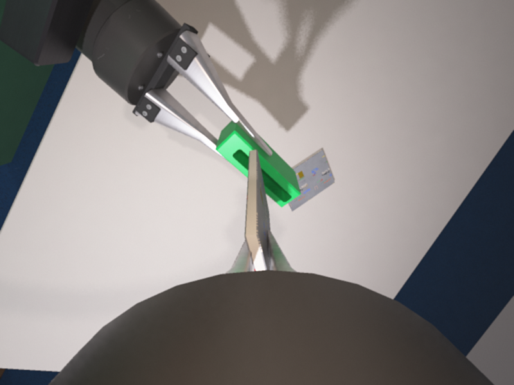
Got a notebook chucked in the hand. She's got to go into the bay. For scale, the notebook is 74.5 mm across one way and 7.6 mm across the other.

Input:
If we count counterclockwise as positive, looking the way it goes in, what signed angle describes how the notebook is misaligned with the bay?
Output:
-34°

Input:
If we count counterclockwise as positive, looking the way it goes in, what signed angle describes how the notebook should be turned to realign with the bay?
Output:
34°

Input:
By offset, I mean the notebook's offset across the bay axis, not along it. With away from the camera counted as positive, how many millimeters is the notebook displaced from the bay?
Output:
1.9 mm

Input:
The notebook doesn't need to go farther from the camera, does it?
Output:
No, it doesn't.

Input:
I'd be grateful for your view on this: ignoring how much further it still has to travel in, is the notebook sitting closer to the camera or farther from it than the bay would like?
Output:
farther

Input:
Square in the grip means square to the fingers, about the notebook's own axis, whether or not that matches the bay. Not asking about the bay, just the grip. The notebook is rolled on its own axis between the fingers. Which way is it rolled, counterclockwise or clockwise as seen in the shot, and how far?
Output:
Counterclockwise, 9°

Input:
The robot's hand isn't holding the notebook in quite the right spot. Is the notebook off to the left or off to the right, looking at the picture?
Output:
It's off to the left.

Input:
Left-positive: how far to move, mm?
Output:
-4.0 mm
